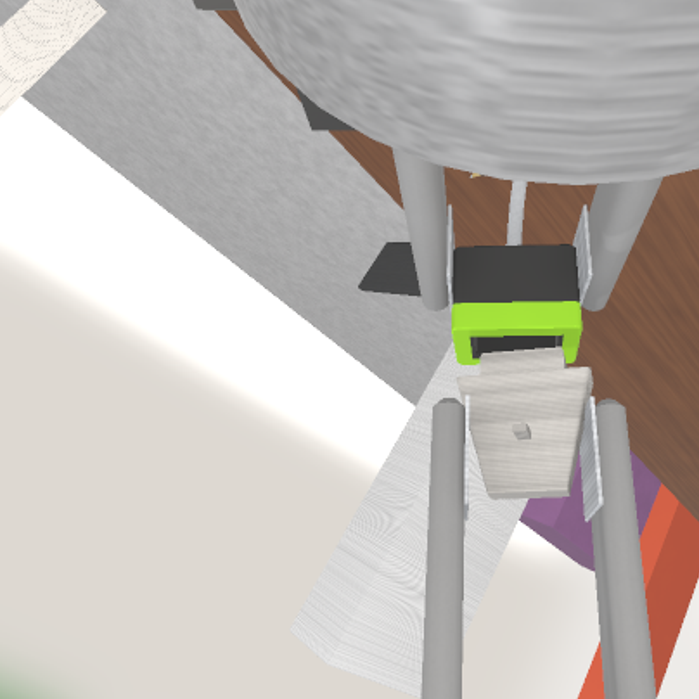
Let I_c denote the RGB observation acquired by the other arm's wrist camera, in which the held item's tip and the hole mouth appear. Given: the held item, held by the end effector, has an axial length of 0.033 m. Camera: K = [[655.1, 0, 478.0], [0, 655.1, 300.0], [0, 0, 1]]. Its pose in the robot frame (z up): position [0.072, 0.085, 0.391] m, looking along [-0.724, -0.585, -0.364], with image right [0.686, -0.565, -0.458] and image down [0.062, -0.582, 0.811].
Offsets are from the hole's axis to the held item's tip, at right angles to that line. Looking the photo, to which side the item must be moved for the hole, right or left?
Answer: Left
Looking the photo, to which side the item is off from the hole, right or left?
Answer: Right
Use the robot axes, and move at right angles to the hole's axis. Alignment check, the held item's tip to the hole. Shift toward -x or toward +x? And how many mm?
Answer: -x, 1.9 mm
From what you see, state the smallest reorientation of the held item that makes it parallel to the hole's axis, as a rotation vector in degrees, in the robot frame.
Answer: [0, 0, 0]
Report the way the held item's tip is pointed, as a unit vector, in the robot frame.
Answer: [-0.40, 0.23, -0.89]
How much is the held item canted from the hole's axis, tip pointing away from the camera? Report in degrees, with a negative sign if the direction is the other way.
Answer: 0
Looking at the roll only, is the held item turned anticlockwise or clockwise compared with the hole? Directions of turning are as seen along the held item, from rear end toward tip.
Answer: Anticlockwise
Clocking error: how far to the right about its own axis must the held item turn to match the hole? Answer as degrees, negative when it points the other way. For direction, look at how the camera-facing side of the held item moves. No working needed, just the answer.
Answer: 9
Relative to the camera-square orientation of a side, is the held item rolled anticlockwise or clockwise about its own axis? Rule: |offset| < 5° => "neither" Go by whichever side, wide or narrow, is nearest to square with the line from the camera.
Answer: Anticlockwise
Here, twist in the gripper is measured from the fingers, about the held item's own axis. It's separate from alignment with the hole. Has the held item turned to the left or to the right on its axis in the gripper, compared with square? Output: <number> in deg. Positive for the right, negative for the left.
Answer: -13
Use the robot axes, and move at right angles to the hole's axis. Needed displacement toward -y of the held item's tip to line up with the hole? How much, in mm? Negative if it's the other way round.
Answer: -0.2
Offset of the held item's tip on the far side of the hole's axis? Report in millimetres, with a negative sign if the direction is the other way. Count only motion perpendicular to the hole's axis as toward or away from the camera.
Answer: -0.9
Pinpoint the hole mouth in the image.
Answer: (516,347)
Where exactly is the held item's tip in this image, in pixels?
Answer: (524,358)
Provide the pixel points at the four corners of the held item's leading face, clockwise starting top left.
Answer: (482,353), (560,346), (564,363), (490,369)
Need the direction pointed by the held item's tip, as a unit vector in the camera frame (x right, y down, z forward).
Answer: [0.00, -0.88, 0.48]
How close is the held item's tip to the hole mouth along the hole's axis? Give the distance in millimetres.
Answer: 3.5 mm
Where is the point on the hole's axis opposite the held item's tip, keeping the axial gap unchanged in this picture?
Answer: (516,360)
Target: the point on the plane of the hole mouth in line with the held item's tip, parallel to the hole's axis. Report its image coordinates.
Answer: (523,345)
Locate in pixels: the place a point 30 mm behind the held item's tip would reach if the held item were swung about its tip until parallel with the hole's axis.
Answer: (528,481)
